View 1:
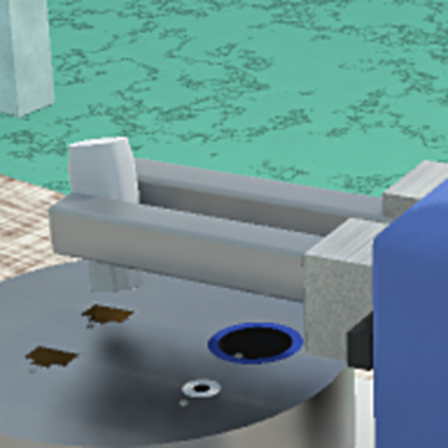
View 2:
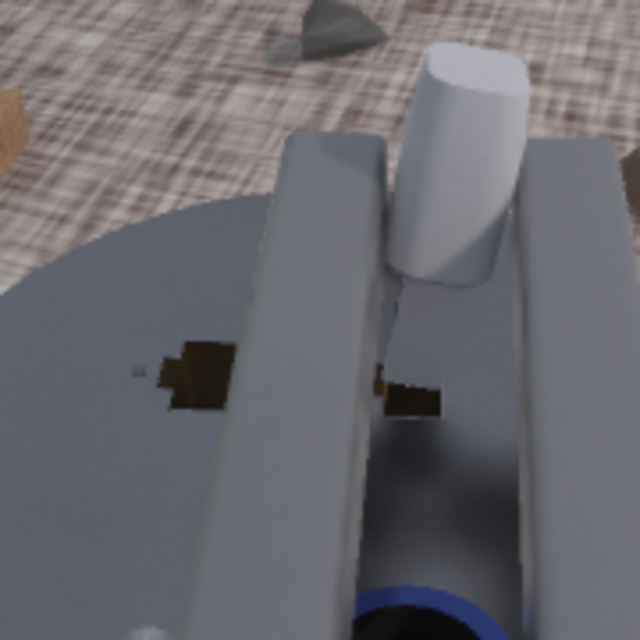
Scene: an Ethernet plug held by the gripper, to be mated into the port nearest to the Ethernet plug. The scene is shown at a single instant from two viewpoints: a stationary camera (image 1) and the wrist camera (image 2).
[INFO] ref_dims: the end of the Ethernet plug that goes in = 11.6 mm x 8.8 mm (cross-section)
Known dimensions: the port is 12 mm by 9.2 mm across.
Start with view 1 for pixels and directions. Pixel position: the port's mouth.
(107, 313)

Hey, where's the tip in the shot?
(117, 288)

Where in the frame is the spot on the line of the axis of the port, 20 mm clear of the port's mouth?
(102, 241)

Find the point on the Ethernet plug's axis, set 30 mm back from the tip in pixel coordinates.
(101, 170)

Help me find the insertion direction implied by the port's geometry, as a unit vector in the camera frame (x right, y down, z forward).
[0.10, 0.87, 0.47]

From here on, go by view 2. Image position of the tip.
(411, 358)

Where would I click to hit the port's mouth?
(413, 381)

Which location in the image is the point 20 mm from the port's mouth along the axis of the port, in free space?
(413, 261)

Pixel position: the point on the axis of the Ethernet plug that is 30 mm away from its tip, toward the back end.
(464, 129)

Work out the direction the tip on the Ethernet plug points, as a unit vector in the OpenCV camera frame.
[-0.19, 0.93, 0.31]

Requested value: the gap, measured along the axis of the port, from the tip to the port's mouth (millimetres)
8 mm

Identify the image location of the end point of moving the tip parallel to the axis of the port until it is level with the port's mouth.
(411, 402)

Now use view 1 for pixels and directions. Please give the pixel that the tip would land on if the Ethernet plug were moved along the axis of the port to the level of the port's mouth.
(119, 316)

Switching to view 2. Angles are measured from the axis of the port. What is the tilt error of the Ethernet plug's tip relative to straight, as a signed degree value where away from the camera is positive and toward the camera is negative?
-11°

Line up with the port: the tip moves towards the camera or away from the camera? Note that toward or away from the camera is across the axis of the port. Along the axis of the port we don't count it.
away

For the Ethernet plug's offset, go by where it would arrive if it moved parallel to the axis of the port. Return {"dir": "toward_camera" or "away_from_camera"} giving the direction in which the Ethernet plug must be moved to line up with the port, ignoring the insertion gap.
{"dir": "away_from_camera"}

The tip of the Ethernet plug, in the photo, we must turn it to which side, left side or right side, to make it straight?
right
